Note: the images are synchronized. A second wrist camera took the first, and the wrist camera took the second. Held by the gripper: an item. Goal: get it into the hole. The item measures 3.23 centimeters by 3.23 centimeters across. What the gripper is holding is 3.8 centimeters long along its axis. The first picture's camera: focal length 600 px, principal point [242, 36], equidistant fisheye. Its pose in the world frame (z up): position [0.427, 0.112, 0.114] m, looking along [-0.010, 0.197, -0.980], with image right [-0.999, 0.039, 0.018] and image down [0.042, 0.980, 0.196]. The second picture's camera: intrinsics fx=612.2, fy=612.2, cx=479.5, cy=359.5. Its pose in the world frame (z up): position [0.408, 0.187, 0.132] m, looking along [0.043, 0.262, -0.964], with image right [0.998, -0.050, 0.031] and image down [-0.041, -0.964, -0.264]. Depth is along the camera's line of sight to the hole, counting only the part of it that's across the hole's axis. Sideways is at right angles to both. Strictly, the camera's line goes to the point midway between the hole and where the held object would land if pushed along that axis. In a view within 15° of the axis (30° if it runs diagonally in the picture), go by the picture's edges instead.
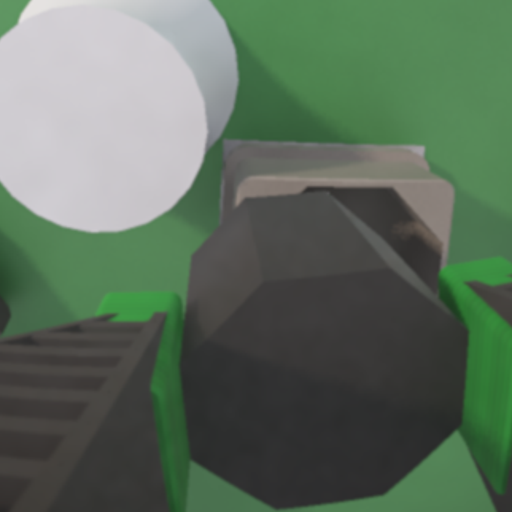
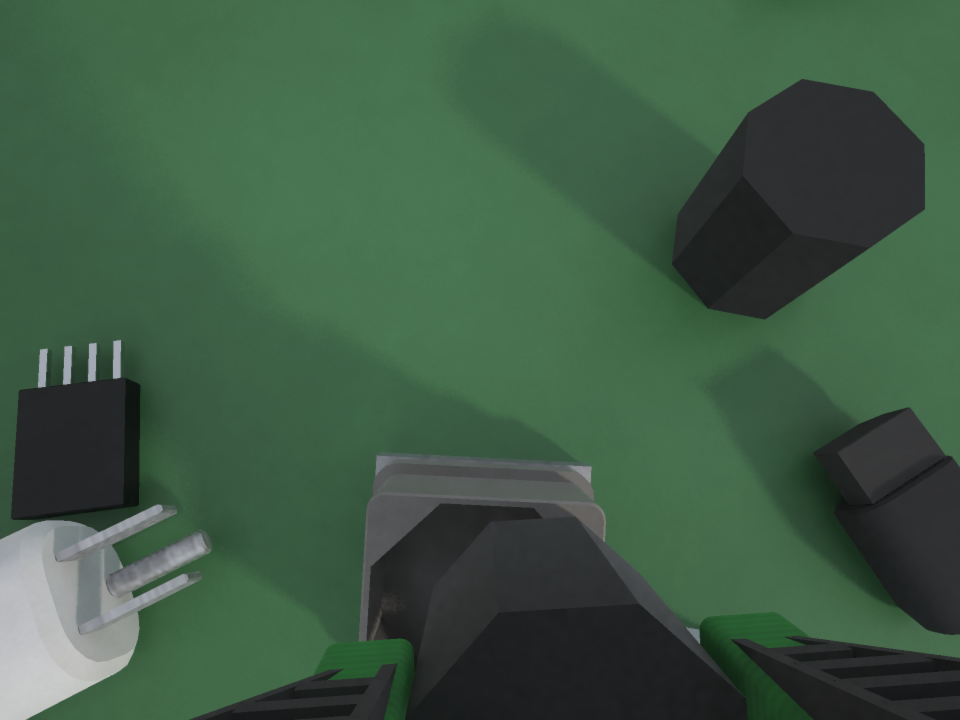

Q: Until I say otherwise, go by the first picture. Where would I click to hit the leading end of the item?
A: [290, 285]
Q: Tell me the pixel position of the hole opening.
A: [342, 285]
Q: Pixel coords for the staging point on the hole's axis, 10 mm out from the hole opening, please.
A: [354, 307]
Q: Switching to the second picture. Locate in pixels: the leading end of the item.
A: [539, 623]
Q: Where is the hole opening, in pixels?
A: [481, 619]
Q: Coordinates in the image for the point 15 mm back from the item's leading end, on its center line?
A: [551, 669]
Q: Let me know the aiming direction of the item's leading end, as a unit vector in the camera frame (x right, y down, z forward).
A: [0.00, 0.04, 1.00]
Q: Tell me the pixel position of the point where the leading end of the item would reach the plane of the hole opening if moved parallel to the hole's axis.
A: [539, 622]
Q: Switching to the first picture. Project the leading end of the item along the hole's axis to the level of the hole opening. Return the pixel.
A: [289, 284]
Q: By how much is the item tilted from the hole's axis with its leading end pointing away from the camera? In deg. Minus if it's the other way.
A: -0.4
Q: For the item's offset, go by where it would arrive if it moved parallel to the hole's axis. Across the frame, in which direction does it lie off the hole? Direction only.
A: left
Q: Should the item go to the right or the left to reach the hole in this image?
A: The right
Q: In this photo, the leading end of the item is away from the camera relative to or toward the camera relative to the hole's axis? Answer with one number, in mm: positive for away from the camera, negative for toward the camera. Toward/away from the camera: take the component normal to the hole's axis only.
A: -3.9
